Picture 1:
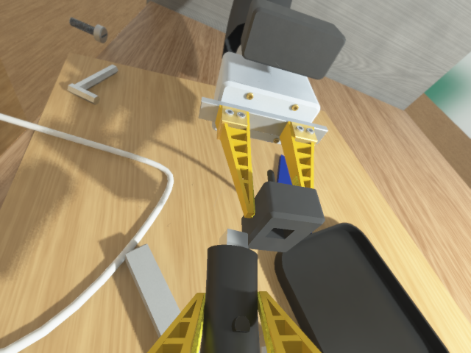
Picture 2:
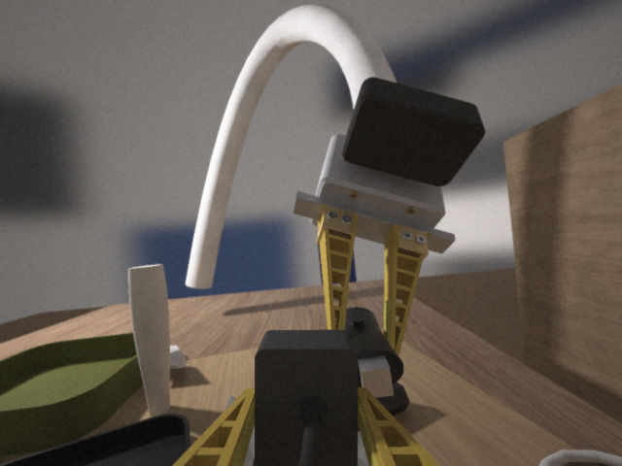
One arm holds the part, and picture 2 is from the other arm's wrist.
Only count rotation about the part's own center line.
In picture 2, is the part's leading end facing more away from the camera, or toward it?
Toward

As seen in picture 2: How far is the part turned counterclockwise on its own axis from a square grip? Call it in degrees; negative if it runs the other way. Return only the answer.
24

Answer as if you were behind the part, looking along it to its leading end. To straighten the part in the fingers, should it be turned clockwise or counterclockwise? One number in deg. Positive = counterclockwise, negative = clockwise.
24

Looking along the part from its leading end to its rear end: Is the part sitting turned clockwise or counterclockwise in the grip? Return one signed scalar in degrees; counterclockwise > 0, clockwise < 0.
24
